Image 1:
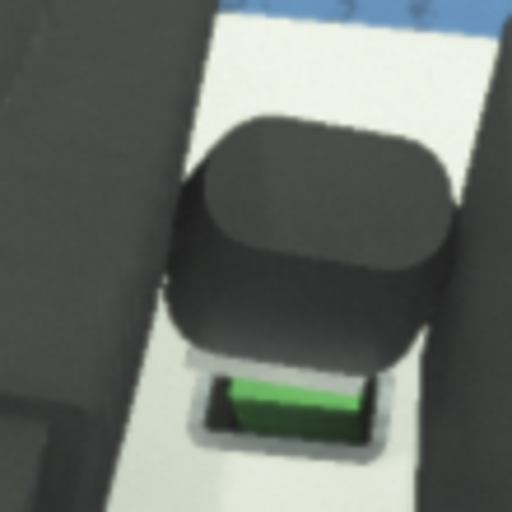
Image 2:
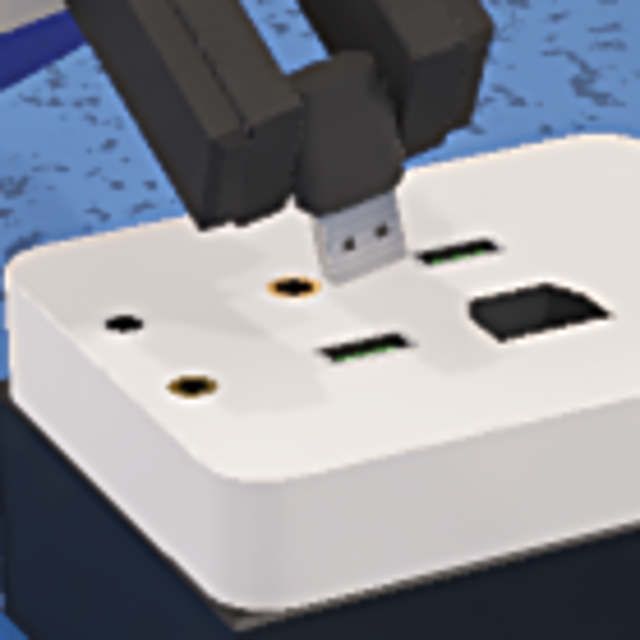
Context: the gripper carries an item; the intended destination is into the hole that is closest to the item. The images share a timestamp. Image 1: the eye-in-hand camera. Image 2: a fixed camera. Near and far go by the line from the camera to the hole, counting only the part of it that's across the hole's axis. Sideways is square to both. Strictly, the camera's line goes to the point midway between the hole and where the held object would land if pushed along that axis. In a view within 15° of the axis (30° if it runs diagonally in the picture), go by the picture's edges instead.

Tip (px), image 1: [277, 349]
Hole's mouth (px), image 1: [292, 403]
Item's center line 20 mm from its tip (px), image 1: [309, 252]
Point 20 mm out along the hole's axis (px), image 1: [266, 313]
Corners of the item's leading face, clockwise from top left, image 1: [198, 301], [368, 328], [358, 397], [183, 369]
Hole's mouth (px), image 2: [365, 347]
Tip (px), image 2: [365, 267]
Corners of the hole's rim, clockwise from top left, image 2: [318, 349], [396, 332], [412, 345], [334, 363]
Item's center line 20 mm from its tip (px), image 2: [339, 140]
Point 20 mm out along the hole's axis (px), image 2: [364, 216]
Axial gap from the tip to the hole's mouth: 12.3 mm
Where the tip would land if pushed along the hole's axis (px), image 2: [366, 348]
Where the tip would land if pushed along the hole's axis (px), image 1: [292, 401]
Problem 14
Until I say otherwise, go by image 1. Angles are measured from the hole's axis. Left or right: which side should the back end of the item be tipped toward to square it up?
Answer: Left
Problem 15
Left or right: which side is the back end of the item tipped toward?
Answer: Right
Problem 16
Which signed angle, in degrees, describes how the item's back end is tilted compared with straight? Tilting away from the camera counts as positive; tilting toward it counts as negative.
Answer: -5.2°
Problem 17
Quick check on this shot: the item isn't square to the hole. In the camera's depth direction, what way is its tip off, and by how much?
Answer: Away from the camera, 5.2°
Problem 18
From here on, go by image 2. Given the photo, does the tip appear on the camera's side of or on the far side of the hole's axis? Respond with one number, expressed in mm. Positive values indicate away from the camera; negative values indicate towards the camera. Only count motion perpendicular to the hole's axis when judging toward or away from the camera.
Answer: -0.1
